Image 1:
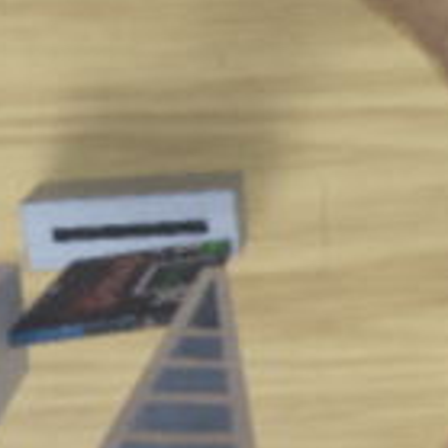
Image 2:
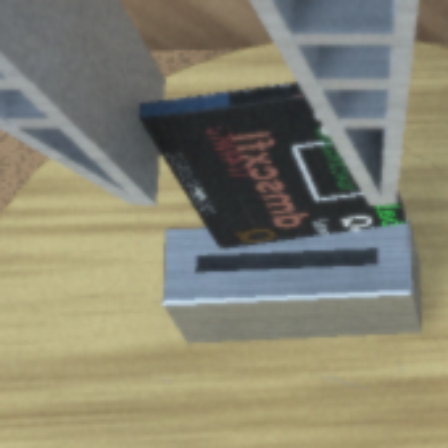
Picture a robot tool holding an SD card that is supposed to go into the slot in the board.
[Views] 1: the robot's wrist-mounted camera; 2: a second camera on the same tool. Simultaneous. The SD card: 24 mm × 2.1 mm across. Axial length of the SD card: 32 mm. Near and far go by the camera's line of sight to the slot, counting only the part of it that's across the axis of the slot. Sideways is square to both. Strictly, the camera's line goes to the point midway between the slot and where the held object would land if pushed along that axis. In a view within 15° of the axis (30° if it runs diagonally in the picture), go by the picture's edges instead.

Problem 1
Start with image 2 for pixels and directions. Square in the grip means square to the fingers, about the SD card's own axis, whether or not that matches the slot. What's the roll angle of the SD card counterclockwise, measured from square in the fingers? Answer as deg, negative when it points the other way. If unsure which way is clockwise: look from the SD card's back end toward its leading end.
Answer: +9.3

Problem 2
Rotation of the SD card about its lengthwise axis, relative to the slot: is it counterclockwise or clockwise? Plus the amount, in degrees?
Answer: counterclockwise, 5.2°

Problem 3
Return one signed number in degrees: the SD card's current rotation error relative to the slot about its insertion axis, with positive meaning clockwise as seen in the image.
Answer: -5.2

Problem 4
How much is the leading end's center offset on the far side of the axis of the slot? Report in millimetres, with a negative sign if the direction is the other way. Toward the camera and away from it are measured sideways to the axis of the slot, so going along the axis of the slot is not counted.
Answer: -2.7

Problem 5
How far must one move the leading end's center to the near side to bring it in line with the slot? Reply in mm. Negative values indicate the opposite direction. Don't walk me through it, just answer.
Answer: -2.7

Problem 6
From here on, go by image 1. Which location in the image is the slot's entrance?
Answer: [130, 231]

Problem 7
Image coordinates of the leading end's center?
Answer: [153, 254]

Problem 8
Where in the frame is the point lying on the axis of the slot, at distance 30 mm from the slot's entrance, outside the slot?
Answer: [89, 291]

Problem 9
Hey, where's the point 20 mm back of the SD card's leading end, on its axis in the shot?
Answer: [123, 297]

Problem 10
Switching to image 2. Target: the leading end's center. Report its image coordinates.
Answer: [313, 229]

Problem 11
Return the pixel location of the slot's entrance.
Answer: [287, 260]

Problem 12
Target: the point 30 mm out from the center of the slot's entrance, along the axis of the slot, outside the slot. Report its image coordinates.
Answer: [238, 147]

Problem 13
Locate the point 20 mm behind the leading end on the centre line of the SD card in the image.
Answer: [276, 151]

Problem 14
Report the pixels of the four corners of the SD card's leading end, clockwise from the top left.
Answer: [218, 235], [405, 209], [406, 223], [220, 250]

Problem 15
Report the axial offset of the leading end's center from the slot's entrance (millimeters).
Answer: 10.6 mm

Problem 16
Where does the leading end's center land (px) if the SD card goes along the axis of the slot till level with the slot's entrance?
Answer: [326, 265]

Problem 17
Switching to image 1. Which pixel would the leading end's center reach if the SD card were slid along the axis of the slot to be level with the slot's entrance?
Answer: [164, 235]
